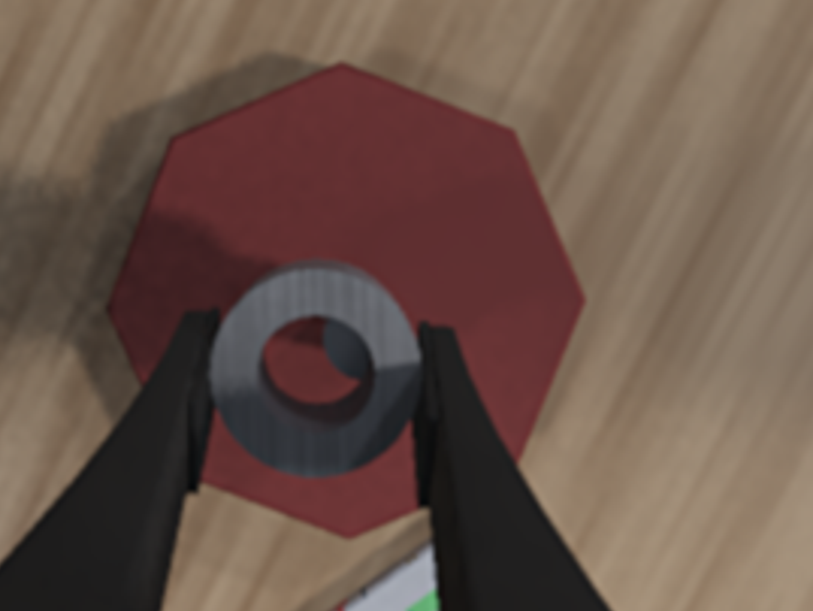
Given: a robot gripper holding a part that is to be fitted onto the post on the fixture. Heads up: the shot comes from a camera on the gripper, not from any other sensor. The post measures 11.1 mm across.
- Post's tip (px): [365, 339]
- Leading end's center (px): [317, 351]
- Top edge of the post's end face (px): [365, 297]
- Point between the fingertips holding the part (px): [316, 356]
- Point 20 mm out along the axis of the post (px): [371, 362]
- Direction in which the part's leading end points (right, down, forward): [0.01, -0.09, 1.00]
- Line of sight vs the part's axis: 8.3°
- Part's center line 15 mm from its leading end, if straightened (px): [315, 368]
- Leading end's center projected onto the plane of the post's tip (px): [317, 350]
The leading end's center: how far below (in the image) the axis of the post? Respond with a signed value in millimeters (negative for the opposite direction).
+1.5
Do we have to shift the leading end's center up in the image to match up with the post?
Yes
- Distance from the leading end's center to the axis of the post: 6.6 mm
